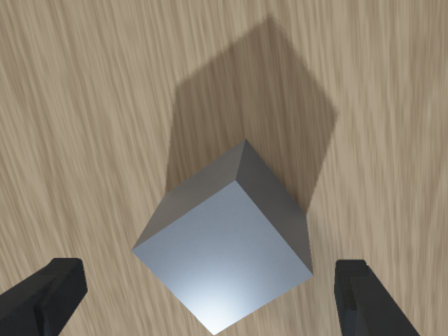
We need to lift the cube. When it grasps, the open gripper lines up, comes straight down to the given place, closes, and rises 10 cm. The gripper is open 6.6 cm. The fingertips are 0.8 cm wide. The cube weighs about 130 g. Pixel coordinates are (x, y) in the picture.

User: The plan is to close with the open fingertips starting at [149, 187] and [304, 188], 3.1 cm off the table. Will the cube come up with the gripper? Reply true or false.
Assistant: false
